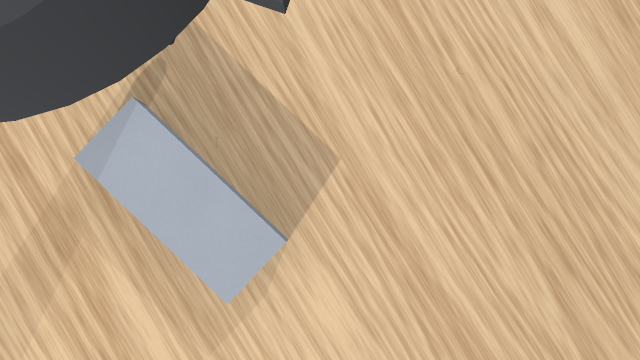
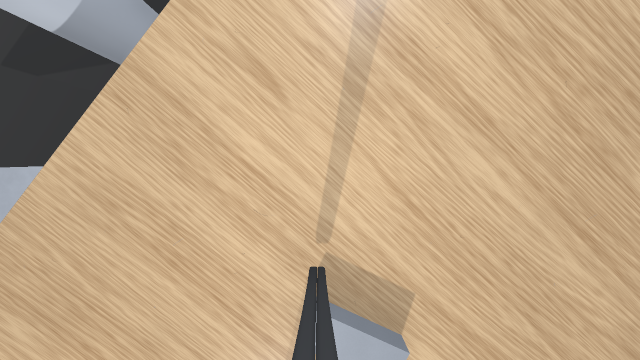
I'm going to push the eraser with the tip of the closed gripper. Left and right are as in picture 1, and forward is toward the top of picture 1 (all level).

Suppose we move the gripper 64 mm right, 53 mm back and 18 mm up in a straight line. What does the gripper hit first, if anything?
Nothing
